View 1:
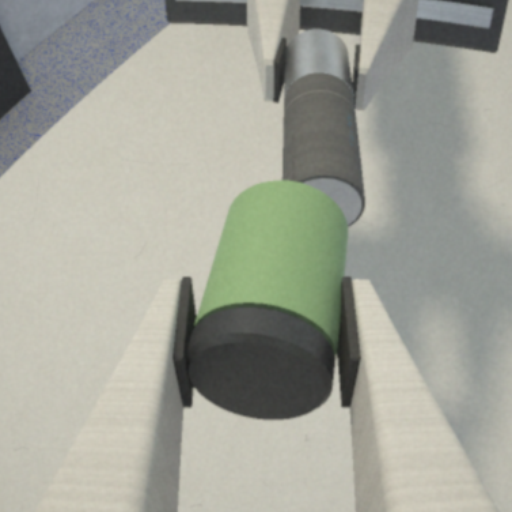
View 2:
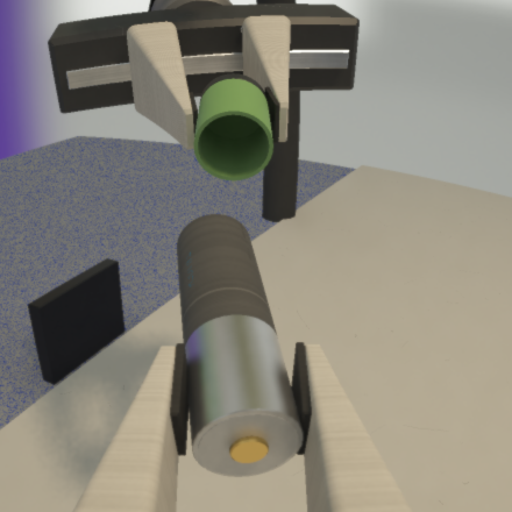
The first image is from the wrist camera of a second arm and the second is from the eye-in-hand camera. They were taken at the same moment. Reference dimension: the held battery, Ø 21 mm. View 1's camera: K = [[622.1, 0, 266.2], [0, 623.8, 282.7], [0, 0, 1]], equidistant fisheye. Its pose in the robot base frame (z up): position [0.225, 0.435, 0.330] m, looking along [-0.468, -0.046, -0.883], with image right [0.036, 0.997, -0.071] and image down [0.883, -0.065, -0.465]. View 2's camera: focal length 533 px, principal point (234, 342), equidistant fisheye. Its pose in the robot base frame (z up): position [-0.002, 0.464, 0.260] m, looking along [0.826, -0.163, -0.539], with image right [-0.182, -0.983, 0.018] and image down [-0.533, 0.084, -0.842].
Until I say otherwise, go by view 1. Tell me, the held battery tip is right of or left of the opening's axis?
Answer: Right
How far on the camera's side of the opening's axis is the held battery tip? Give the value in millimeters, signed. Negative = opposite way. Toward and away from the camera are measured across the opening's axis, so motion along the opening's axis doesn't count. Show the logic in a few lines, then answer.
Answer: View 1: tip at (323, 206), opening at (287, 228)
View 2: tip at (213, 245), opening at (233, 147)
Let g be the gap along the axis, d the offset away from view 1's camera, and s the offset to the right in view 1
s ≈ 7.2 mm
In view 1 it looks 7.3 mm out along the axis: 0.69 g - 0.73 d + 0.03 s = 7.3
In view 2 it looks 27.9 mm out along the axis: 0.44 g + 0.89 d + 0.08 s = 27.9
Solving: g = 28.1 mm, d = 16.8 mm
Answer: -16.8
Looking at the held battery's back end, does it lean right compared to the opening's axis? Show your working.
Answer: Tip at (323, 206)
50 mm back along its center line: (318, 90)
If it were straight, that would be at (337, 102)
The difference has a component of 20.8 px left
At about 3.25 px/mm, that's 20.8 / 3.25 = 6.4 mm
Its back end leans asin(6.4 / 50) = 7° that way, so its tip points right
Answer: No
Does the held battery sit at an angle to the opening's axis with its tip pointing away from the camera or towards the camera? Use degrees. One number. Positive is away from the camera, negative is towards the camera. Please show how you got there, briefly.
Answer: Tip at (323, 206)
50 mm back along its center line: (318, 90)
If it were straight, that would be at (337, 102)
The difference has a component of 10.5 px towards the camera
At about 2.76 px/mm, that's 10.5 / 2.76 = 3.8 mm
Its back end leans asin(3.8 / 50) = 4° that way, so its tip points away from the camera
Answer: +4
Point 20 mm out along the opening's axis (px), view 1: (298, 168)
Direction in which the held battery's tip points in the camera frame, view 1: [-0.03, 0.80, -0.60]
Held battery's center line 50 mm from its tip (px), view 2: (235, 371)
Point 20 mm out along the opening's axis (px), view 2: (233, 178)
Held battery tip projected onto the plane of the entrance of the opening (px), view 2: (216, 194)
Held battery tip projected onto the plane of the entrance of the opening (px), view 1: (311, 289)
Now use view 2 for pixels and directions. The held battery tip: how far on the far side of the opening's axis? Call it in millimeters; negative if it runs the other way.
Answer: +17.5
